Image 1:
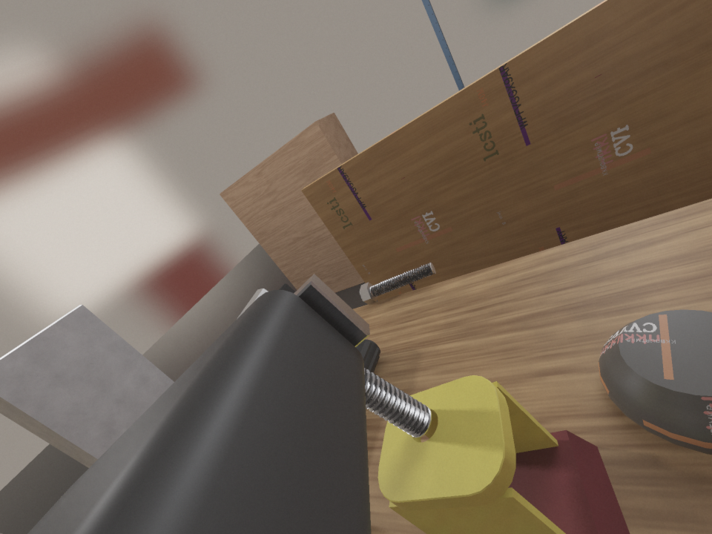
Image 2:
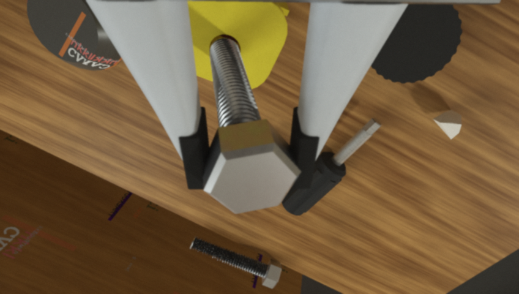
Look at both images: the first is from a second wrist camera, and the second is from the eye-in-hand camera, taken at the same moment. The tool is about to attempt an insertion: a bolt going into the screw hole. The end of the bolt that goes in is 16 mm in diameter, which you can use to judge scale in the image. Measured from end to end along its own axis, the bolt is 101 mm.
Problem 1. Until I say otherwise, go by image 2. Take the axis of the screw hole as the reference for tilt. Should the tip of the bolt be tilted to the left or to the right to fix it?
The tip should be tilted to the right.
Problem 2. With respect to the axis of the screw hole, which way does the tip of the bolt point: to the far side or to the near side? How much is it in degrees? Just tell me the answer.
2° to the far side
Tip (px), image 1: [421, 421]
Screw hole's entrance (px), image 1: [424, 424]
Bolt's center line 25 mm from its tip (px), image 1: [382, 398]
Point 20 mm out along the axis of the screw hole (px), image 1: [397, 402]
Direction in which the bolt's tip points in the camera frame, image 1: [0.80, 0.56, 0.21]
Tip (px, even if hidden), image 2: [224, 51]
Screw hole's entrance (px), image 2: [225, 50]
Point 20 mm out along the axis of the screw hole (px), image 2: [222, 65]
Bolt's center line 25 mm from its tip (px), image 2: [228, 71]
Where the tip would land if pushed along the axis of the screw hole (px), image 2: [224, 50]
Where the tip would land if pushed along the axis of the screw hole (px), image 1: [424, 424]
